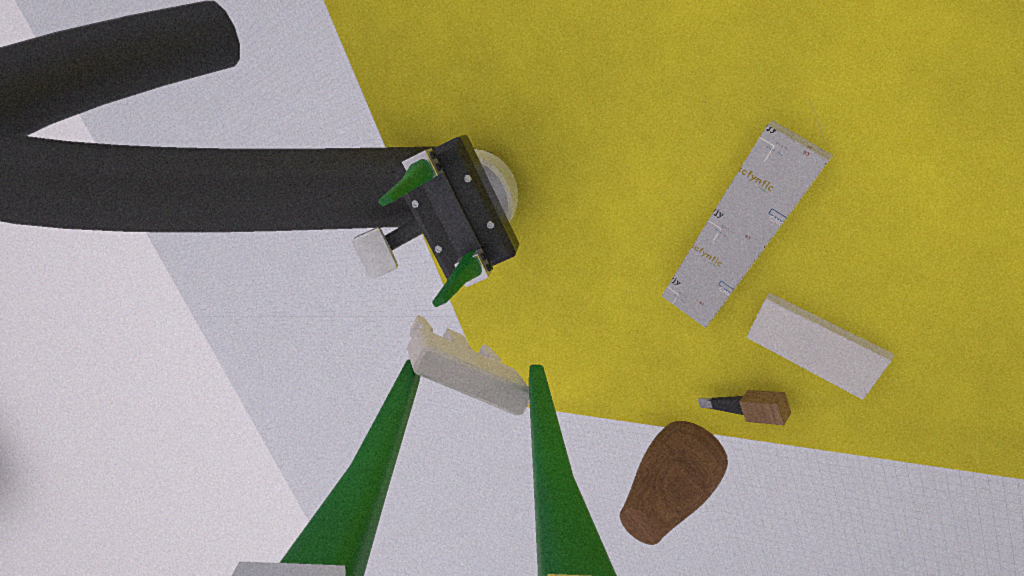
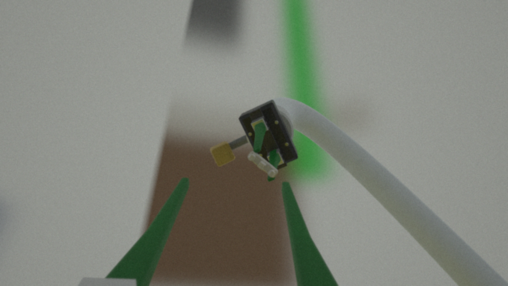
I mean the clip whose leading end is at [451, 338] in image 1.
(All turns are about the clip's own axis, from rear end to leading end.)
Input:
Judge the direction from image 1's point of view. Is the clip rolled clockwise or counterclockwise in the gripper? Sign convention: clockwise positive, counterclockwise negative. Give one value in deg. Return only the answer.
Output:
+26.3

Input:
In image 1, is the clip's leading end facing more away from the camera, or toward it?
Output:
away
